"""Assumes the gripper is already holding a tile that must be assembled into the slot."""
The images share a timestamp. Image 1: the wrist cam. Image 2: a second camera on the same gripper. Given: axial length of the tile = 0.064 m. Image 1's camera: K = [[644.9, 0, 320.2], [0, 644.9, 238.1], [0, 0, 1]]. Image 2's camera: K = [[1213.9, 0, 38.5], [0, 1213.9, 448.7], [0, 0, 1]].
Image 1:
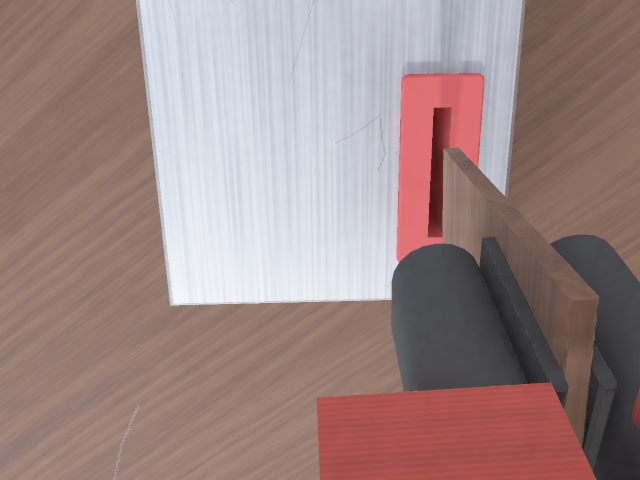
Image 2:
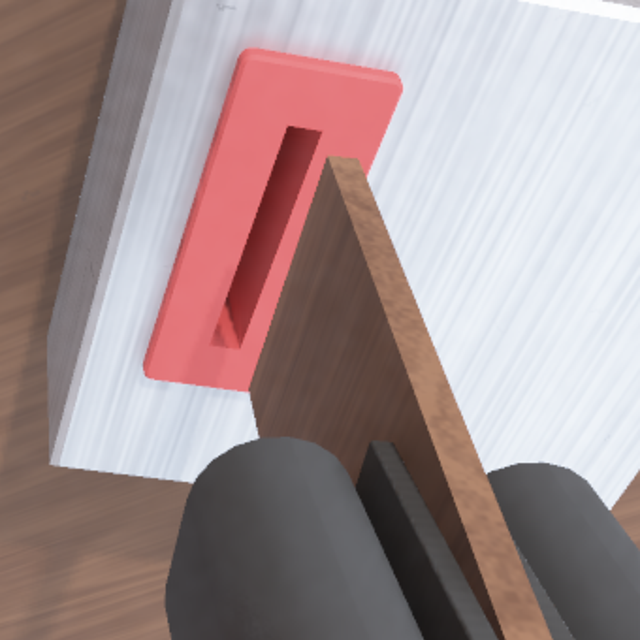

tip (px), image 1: [449, 217]
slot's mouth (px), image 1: [439, 174]
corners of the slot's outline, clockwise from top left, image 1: [433, 107], [451, 107], [444, 237], [427, 237]
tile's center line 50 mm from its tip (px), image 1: [531, 349]
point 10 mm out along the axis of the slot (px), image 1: [448, 188]
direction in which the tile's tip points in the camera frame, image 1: [-0.02, -0.36, 0.93]
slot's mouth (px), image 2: [261, 245]
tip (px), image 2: [298, 281]
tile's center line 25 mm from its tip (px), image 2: [349, 455]
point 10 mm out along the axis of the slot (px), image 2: [275, 300]
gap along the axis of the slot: 1.34 cm
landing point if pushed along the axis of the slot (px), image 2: [278, 207]
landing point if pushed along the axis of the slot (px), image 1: [437, 196]

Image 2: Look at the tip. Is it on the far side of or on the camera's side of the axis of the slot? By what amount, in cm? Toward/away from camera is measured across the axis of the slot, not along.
camera's side, 0.42 cm

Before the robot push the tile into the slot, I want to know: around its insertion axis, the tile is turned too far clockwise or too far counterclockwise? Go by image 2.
Too far counterclockwise

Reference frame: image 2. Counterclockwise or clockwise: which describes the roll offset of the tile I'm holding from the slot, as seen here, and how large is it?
Counterclockwise, 2°.

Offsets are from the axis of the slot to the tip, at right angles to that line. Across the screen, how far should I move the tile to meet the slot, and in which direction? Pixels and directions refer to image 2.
2.7 mm to the left

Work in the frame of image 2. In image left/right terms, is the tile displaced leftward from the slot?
No

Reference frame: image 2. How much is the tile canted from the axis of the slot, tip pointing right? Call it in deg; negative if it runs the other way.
0
